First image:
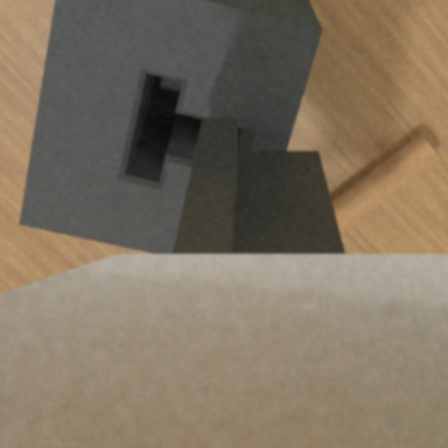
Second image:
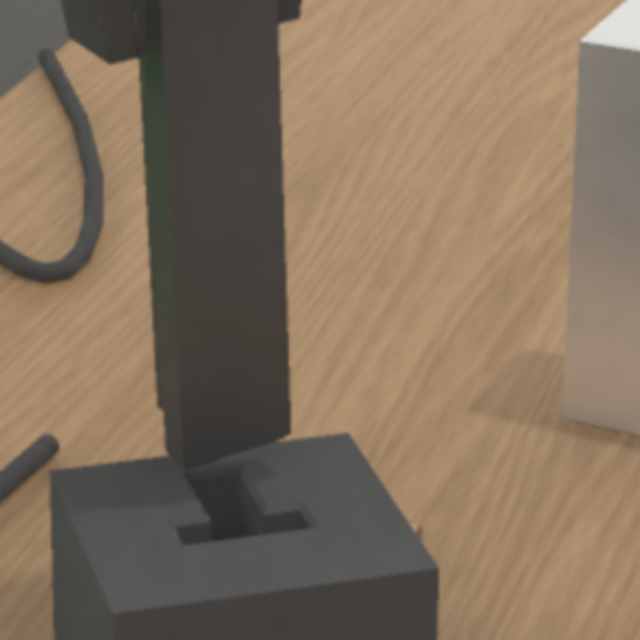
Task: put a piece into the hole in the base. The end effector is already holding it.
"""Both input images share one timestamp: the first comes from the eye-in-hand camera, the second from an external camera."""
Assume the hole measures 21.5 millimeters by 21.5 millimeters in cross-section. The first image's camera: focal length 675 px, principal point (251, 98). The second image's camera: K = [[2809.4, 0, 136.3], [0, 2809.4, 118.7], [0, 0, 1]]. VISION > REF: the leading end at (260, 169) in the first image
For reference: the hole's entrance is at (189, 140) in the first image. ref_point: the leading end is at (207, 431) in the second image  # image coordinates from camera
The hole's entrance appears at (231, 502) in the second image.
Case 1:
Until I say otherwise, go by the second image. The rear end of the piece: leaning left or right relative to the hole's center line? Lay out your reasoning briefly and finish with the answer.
Leading end at (207, 431)
50 mm back along its center line: (195, 161)
If it were straight, that would be at (206, 158)
The difference has a component of 10.9 px left
At about 6.13 px/mm, that's 10.9 / 6.13 = 1.8 mm
Its rear end leans asin(1.8 / 50) = 2° that way, so its leading end points right
Answer: left

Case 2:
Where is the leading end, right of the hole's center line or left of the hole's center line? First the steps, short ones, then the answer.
Leading end at (207, 431), hole at (231, 502)
Gap along the axis ≈ 6.2 mm
Pushed straight in, it lands at (207, 463)
Its miss has a component of 23.1 px left
Scale that way ≈ 5.94 px/mm
Offset = 23.1 / 5.94 = 3.9 mm
Answer: left

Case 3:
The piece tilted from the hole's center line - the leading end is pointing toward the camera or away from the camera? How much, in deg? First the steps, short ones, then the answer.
If it were straight, the piece would be seen about 62° from end-on
It's seen about 61° from end-on
Its rear end leans 62 - 61 = 1° toward the camera, so its leading end points away from the camera
Answer: away, 1 deg

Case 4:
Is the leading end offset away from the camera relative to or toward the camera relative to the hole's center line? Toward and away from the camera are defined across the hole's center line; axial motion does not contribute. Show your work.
The second image: leading end at (207, 431), hole at (231, 502)
The first image: leading end at (260, 169), hole at (189, 140)
Let g be the gap along the axis, d the offset away from the second image's camera, and s the offset to the right in the second image
s ≈ -3.9 mm
In the second image it looks 11.9 mm out along the axis: 0.87 g + 0.49 d = 11.9
In the first image it looks 13.9 mm across the axis (right is positive): 0.96 d - 0.29 s = 13.9
Solving: g = 6.2 mm, d = 13.3 mm
Answer: away

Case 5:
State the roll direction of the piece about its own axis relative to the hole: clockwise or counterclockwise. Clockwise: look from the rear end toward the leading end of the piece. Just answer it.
counterclockwise

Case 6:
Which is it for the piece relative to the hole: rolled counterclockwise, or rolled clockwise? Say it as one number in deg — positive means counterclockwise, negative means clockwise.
+14
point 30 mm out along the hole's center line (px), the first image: (173, 218)
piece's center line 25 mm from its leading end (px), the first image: (263, 234)
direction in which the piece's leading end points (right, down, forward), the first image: [0.00, -0.29, 0.96]
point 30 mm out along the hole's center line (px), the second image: (230, 339)
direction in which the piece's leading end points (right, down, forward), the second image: [0.05, 0.92, 0.39]
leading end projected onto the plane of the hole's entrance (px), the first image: (260, 155)

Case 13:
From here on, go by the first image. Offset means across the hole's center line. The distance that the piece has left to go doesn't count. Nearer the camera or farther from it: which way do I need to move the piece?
Nearer the camera.

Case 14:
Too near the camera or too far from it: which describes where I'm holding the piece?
Too far from it.
